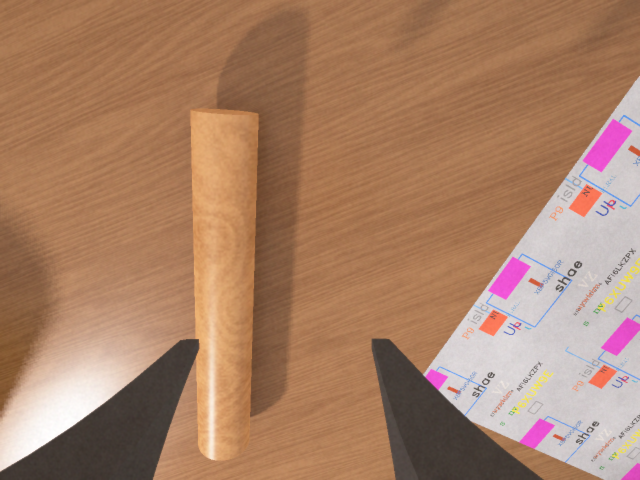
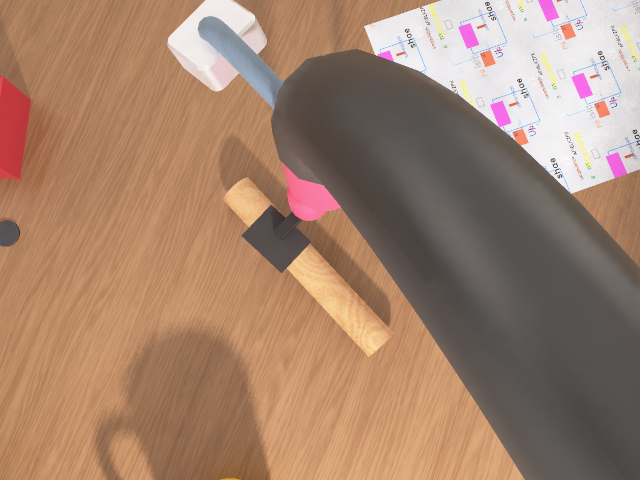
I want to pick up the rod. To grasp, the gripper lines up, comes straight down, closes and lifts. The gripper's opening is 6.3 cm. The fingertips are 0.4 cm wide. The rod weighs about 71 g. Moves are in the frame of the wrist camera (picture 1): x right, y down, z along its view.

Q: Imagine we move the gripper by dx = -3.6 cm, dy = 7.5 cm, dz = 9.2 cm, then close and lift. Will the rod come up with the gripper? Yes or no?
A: Yes

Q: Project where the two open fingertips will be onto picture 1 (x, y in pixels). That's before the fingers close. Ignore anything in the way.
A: [182, 433] and [290, 432]
